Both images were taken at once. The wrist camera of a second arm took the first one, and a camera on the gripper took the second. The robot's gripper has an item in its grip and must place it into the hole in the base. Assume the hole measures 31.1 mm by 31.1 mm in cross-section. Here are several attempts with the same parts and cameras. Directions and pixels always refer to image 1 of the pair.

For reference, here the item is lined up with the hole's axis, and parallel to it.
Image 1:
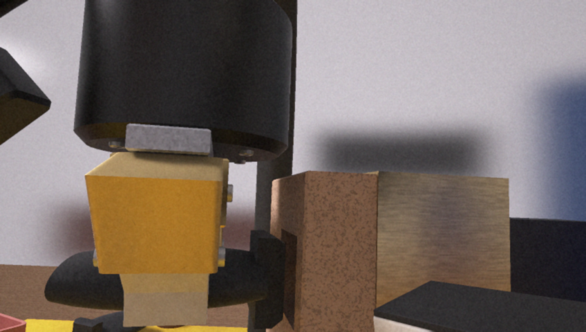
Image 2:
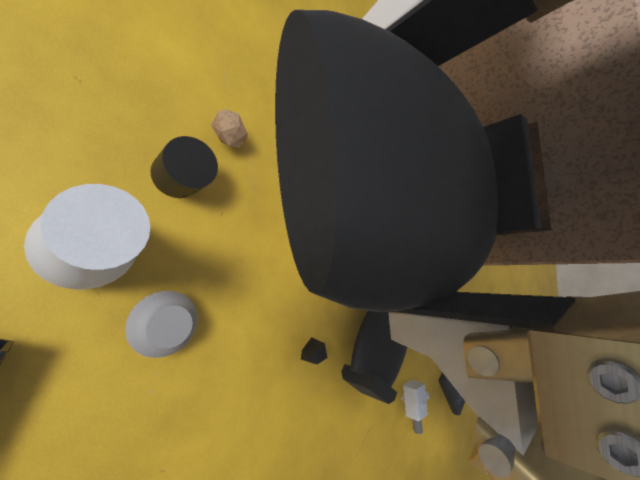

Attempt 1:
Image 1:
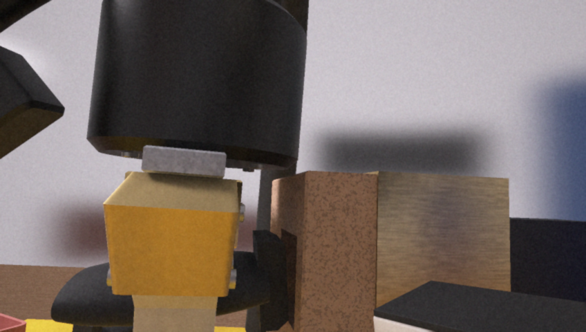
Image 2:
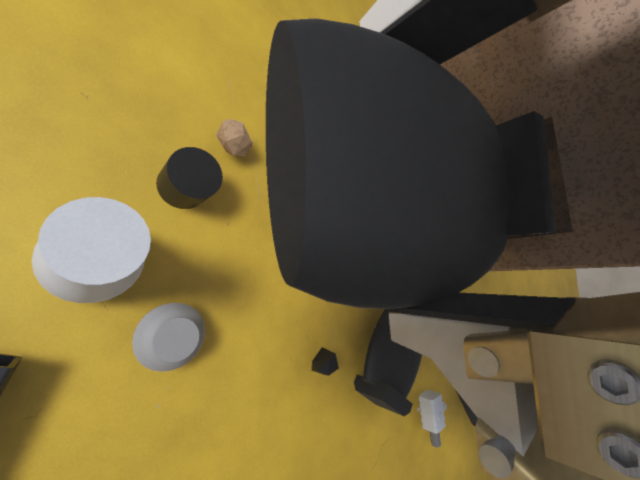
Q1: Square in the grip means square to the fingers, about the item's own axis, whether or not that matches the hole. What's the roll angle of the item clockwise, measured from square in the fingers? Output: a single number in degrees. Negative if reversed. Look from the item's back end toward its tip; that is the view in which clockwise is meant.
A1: 0
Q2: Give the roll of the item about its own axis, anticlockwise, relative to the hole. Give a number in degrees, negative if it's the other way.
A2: -2
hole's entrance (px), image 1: (286, 273)
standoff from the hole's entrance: 1.8 mm

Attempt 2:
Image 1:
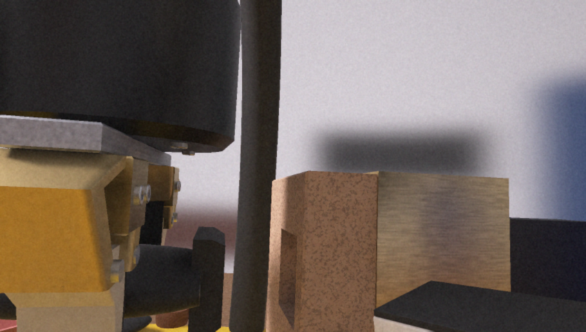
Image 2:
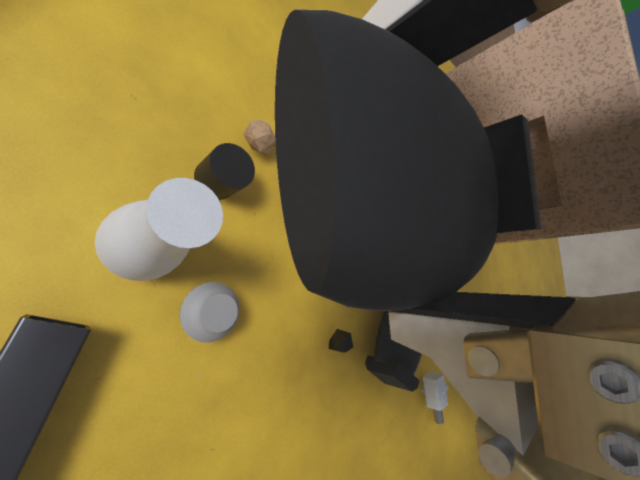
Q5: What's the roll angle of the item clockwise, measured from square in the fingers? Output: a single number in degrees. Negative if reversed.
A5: 0
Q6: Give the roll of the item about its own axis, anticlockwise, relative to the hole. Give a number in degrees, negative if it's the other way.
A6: -3
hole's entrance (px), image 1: (286, 273)
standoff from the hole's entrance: 23.9 mm

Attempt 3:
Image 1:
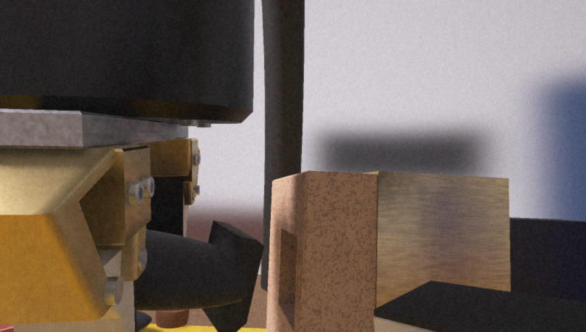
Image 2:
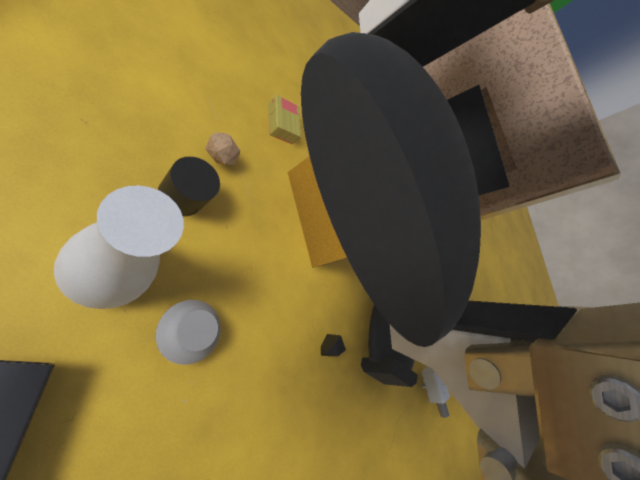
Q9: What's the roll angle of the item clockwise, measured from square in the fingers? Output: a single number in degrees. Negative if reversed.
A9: -8
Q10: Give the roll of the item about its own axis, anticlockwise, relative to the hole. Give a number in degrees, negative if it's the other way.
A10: -5
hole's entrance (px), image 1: (286, 273)
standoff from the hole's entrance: 17.4 mm

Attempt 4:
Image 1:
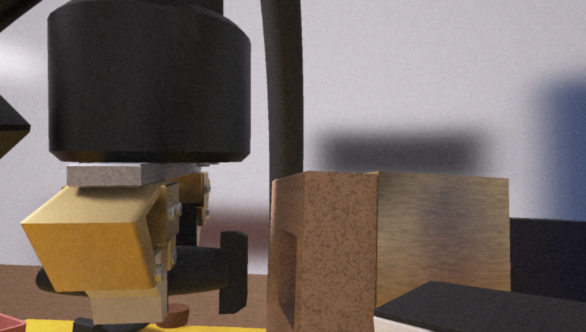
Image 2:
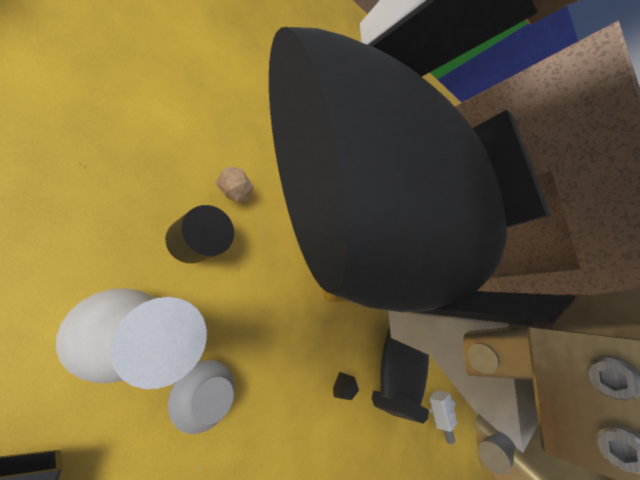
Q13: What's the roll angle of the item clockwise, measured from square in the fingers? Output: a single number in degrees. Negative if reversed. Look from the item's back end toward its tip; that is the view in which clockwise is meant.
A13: -11
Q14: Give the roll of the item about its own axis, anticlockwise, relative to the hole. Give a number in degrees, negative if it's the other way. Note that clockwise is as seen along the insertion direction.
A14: 4
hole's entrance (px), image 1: (286, 273)
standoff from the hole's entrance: 13.6 mm
